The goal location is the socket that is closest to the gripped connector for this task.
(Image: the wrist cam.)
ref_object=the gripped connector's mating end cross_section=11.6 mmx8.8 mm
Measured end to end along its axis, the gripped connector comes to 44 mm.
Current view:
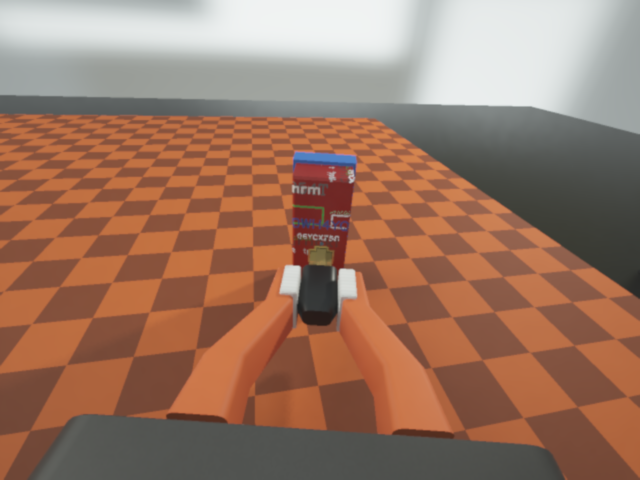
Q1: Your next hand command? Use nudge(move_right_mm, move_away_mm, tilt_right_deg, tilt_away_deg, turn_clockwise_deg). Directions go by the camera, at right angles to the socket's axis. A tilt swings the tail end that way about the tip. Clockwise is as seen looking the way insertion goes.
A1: nudge(0.0, 0.0, 0, 0, 0)

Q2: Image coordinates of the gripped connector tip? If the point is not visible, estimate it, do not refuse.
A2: (320, 256)

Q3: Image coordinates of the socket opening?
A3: (320, 256)

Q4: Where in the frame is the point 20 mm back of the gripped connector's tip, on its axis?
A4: (319, 280)

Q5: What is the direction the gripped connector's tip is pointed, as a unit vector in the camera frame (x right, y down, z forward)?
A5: [0.04, -0.56, 0.83]

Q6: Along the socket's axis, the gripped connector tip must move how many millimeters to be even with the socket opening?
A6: 0.2 mm

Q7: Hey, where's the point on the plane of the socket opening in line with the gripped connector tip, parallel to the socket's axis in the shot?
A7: (320, 256)
